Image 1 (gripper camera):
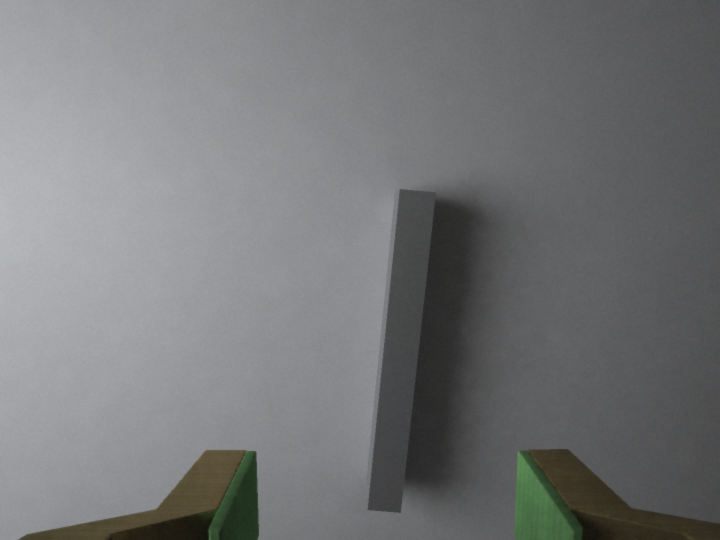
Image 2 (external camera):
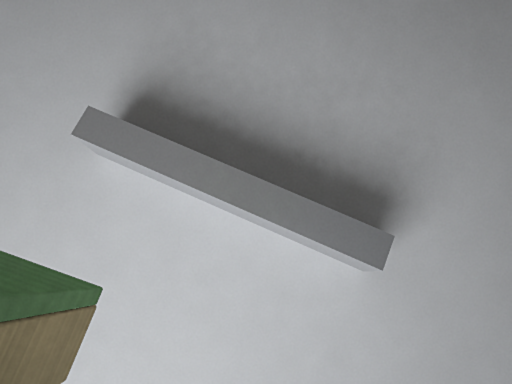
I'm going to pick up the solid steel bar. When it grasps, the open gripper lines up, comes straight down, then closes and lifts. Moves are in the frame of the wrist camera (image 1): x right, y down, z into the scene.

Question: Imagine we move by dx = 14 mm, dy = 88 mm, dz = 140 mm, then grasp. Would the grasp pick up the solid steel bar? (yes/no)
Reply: no

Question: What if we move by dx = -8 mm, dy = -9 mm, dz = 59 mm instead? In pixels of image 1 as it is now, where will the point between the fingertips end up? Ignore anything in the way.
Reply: (355, 388)

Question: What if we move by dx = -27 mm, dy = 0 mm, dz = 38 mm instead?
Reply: (296, 433)

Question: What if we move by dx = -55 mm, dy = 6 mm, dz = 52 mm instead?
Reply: (224, 436)
